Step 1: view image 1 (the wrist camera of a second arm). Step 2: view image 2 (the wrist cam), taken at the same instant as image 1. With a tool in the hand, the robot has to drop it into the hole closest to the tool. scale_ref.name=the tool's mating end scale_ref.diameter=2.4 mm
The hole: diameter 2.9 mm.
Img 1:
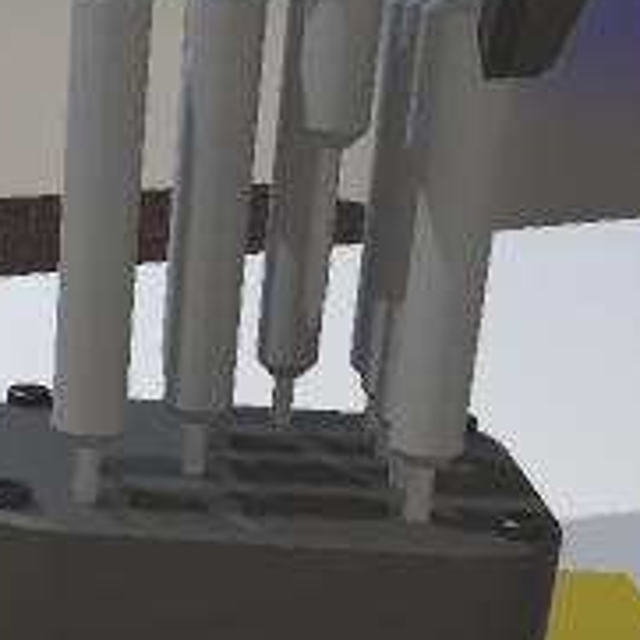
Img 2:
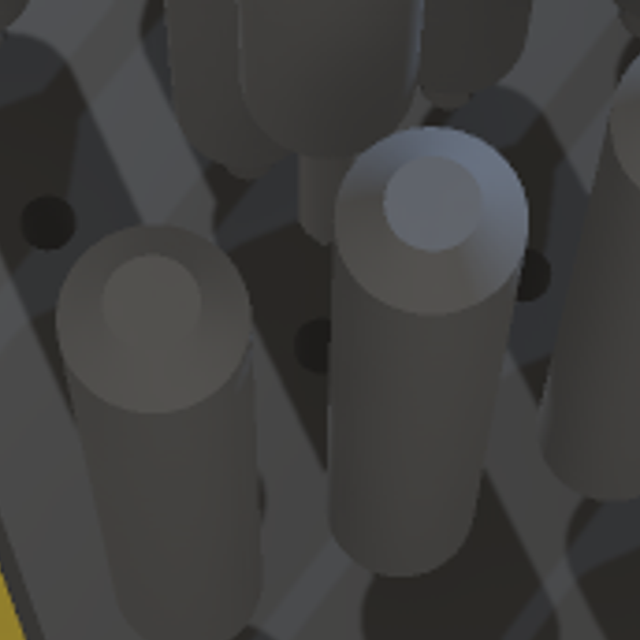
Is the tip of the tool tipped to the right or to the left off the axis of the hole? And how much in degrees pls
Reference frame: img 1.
0°
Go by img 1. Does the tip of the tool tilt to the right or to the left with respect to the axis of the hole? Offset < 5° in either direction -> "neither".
neither
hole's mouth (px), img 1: (296, 477)
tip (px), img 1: (311, 331)
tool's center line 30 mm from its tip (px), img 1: (343, 19)
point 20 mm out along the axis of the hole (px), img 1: (316, 286)
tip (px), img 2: (324, 241)
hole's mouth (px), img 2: (321, 346)
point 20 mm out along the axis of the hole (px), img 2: (324, 208)
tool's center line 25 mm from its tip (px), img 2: (329, 24)
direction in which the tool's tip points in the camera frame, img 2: [0.01, 0.13, 0.99]
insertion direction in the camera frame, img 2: [0.01, 0.13, 0.99]
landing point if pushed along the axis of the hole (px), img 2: (322, 345)
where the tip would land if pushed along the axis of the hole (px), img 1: (296, 476)
